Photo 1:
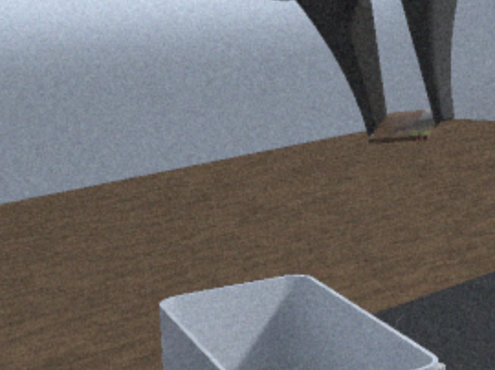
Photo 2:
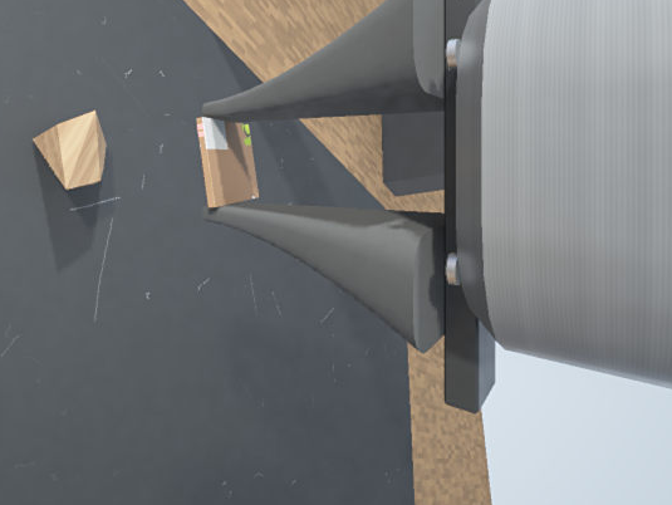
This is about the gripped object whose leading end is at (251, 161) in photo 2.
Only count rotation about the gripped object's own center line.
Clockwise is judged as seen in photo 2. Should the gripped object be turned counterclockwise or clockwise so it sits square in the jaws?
clockwise
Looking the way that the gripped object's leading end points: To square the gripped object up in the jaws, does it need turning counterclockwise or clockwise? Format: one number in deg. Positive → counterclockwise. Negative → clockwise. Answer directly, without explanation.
-8
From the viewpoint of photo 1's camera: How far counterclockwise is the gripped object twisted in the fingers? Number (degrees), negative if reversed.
-8
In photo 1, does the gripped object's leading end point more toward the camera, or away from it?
toward
